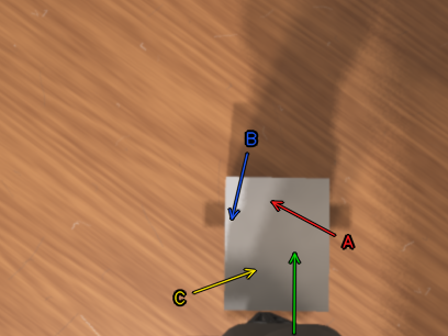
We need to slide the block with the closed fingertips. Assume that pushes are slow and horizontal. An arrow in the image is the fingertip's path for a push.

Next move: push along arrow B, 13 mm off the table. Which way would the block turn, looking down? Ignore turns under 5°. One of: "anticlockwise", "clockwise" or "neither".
anticlockwise
